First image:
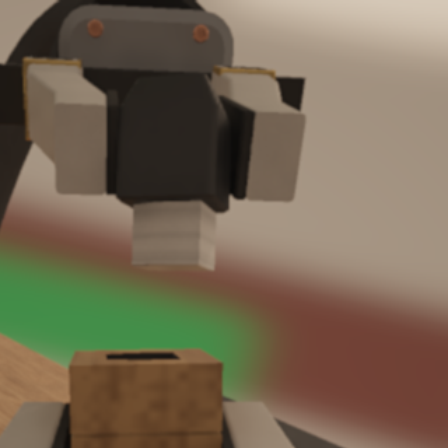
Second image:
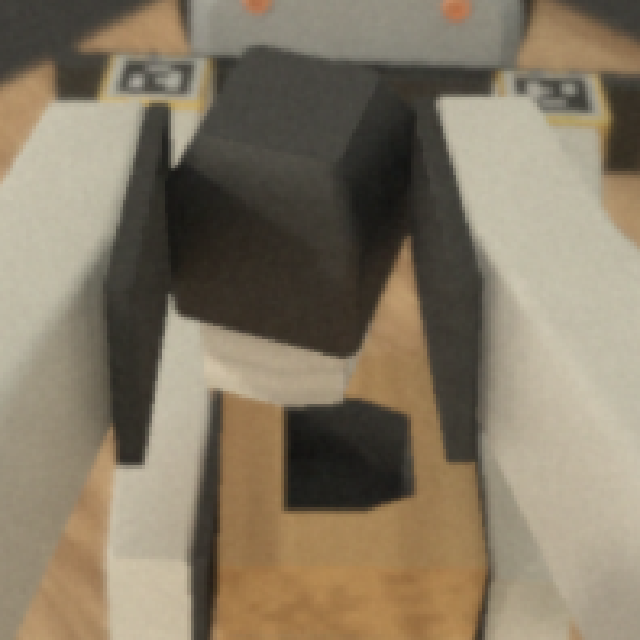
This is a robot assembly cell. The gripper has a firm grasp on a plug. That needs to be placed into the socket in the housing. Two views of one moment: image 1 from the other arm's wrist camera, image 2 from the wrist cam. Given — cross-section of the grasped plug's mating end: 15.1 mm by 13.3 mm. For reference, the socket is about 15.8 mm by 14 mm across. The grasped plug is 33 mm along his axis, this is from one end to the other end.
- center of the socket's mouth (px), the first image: (141, 356)
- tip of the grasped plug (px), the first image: (173, 268)
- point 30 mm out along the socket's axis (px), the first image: (139, 195)
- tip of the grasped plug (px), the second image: (294, 347)
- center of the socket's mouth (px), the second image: (347, 452)
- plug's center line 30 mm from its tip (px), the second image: (291, 123)
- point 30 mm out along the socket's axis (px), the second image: (363, 251)
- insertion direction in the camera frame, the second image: [-0.02, 0.75, 0.66]
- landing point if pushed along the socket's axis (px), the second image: (290, 453)
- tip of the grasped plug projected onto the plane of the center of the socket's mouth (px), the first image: (173, 355)

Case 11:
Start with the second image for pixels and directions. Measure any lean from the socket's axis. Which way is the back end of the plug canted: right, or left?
It's canted left.

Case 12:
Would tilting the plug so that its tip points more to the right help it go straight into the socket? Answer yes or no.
no

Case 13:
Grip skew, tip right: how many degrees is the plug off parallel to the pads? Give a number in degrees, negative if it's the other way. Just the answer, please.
0

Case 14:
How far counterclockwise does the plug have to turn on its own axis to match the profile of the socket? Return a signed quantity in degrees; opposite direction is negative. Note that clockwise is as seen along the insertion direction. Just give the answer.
20

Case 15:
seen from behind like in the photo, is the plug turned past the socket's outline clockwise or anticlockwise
clockwise

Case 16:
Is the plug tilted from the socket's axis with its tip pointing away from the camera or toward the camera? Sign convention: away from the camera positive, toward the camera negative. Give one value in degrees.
2

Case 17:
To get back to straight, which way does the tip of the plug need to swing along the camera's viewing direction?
Toward the camera
